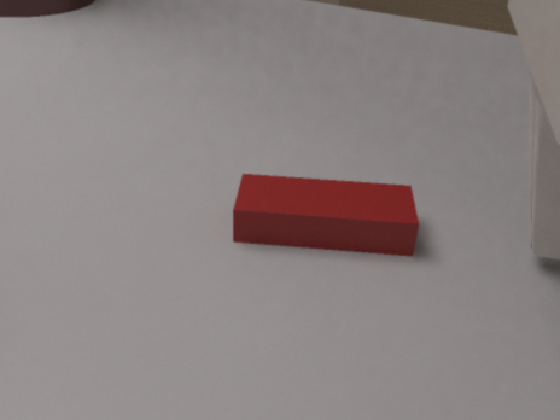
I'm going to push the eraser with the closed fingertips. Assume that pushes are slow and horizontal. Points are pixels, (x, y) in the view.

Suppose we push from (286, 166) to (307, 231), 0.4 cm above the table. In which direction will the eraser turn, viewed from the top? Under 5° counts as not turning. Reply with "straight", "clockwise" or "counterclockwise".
counterclockwise
